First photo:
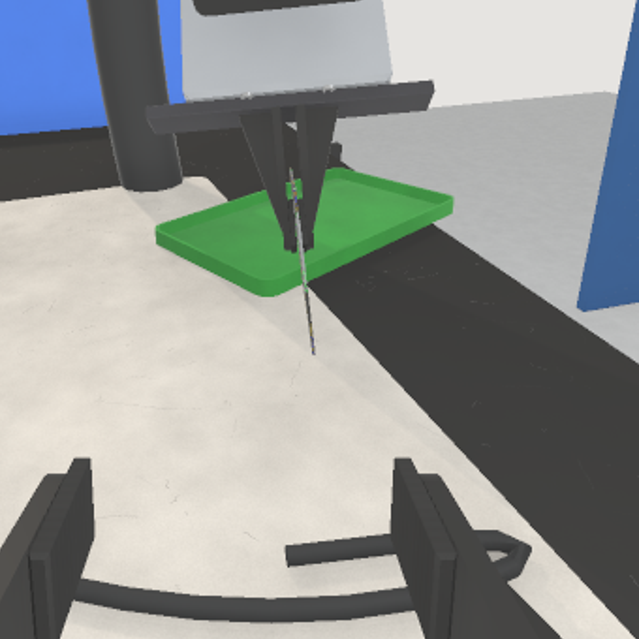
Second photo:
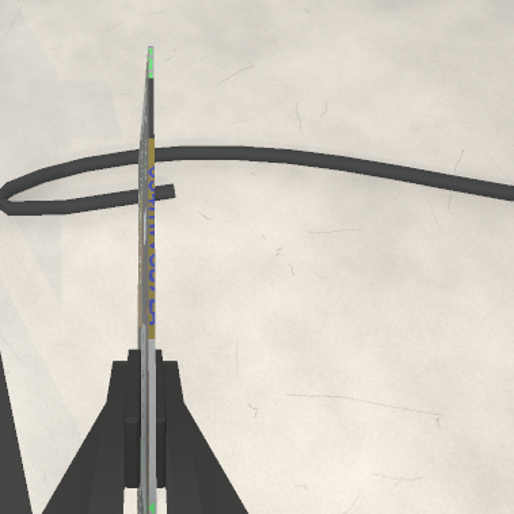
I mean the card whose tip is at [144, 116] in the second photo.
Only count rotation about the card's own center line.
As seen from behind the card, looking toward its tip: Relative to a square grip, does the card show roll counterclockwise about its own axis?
no
